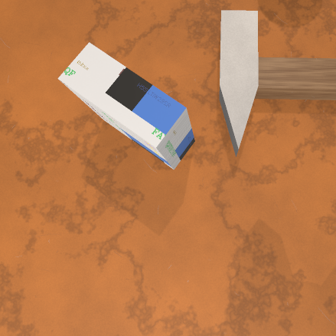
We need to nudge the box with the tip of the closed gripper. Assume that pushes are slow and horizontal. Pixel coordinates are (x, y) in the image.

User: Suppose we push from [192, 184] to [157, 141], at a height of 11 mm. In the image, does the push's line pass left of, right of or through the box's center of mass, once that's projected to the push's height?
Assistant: Through it

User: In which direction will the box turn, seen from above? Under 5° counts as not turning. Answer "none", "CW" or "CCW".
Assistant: none
